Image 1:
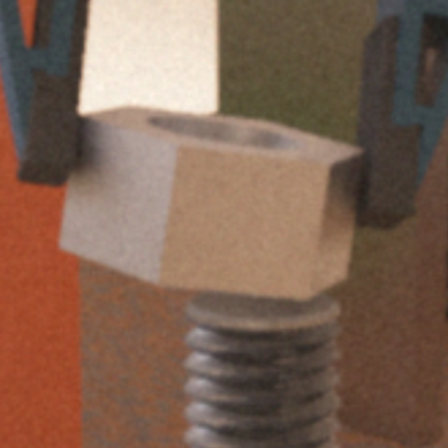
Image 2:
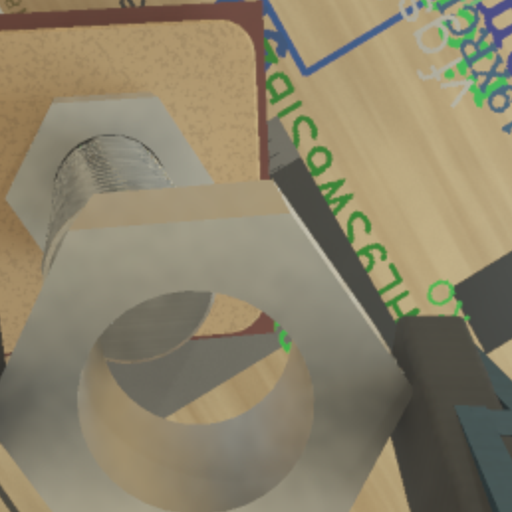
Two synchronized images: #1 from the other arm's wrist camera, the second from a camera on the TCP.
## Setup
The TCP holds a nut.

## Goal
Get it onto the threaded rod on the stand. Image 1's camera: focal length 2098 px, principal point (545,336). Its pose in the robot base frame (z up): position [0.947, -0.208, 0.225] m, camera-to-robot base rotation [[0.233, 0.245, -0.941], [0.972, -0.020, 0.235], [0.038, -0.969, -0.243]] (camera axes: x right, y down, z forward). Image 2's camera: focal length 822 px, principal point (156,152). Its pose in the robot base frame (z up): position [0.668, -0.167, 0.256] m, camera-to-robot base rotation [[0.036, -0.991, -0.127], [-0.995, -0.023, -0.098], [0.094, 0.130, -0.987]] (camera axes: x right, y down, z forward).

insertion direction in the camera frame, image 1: [-0.04, 0.97, 0.24]
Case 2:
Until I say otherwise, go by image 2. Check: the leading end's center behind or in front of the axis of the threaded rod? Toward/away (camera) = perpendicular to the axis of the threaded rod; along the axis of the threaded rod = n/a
behind
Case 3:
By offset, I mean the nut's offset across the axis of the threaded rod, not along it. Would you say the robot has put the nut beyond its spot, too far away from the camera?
Yes
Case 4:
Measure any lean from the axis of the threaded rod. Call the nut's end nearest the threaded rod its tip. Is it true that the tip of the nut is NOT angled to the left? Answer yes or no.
yes
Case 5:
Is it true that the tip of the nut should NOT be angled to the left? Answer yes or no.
no
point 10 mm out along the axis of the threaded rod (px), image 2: (136,305)
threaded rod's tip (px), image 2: (131,281)
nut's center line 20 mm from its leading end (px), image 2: (195,403)
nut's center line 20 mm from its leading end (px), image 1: (225,135)
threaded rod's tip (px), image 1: (262,301)
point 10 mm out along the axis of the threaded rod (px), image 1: (263,236)
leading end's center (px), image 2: (195,334)
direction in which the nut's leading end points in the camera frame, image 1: [-0.18, 0.96, 0.20]
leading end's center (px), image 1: (206,264)
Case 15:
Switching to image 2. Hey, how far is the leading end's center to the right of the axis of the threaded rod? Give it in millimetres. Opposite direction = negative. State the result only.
5.7
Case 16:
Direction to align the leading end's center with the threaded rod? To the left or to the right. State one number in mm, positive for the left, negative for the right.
5.7
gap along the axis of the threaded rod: 4.6 mm
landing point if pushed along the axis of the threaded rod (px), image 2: (190,322)
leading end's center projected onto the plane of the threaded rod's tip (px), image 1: (206,294)
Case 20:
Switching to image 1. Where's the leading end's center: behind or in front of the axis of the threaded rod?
behind
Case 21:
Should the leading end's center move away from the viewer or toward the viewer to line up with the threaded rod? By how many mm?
toward, 4.8 mm
